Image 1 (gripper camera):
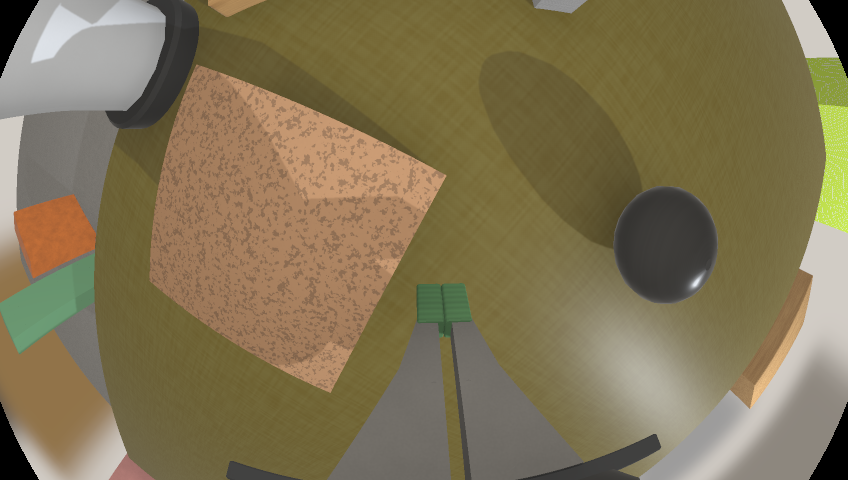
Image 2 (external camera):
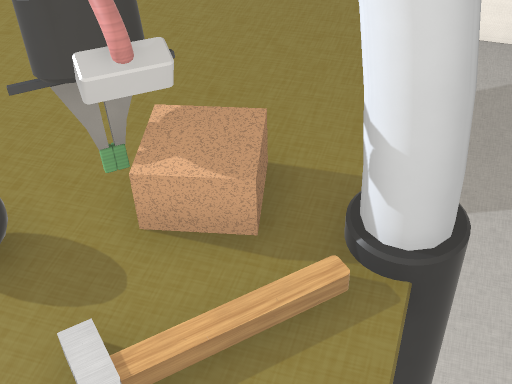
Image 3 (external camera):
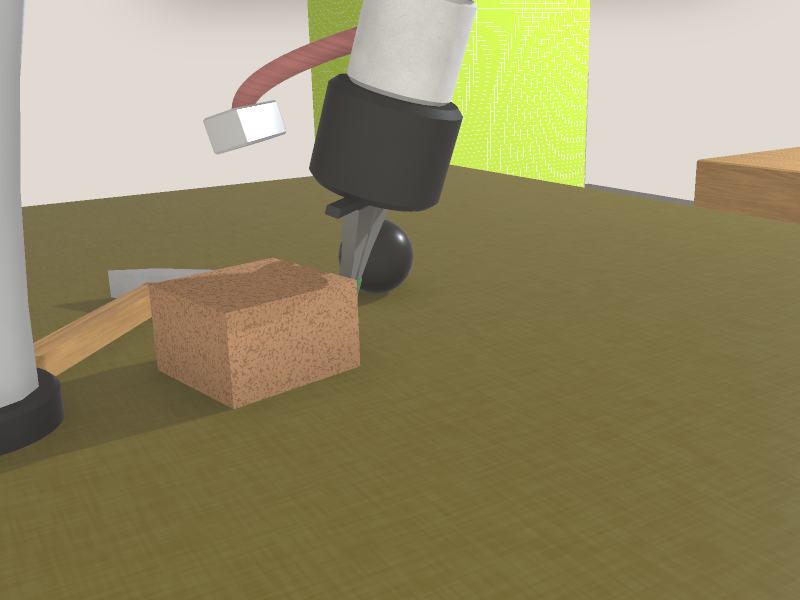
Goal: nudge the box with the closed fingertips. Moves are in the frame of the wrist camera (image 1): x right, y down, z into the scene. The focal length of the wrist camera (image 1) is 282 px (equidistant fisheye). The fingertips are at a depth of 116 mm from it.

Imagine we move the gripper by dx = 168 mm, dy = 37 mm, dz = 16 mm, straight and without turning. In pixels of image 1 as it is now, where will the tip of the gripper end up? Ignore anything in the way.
(678, 325)

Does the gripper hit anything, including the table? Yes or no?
No
